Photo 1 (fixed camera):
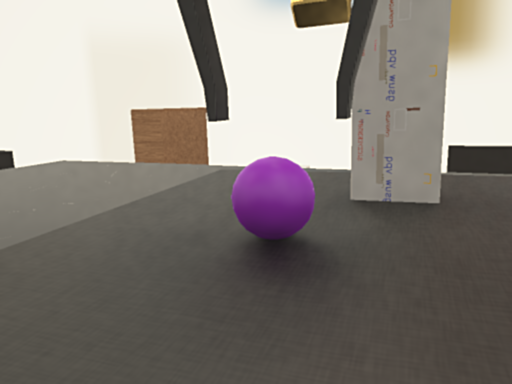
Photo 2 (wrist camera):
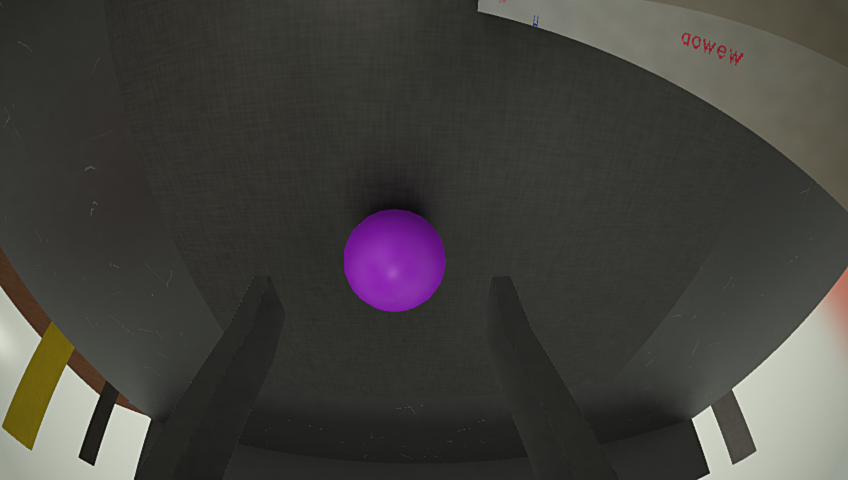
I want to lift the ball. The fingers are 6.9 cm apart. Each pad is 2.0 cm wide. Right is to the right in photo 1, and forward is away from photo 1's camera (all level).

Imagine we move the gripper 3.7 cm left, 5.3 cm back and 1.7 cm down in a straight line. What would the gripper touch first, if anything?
Nothing
